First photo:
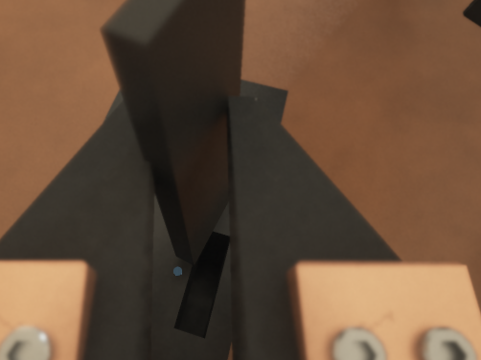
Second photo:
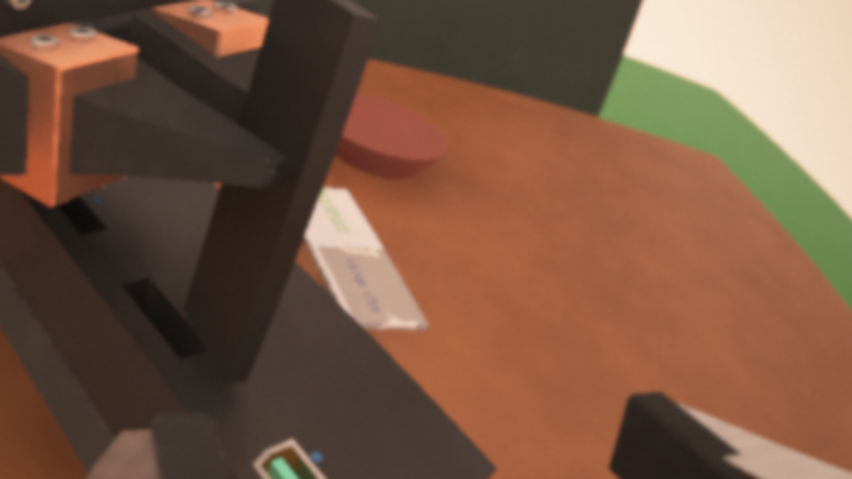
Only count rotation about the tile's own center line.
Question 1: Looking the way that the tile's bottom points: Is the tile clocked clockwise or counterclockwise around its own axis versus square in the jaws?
clockwise
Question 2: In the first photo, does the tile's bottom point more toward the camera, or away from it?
away
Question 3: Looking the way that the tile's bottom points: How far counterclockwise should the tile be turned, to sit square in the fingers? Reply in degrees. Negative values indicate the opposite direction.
29
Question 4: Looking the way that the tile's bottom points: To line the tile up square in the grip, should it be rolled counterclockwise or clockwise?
counterclockwise
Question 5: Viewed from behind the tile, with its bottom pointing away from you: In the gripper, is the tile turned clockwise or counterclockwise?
clockwise
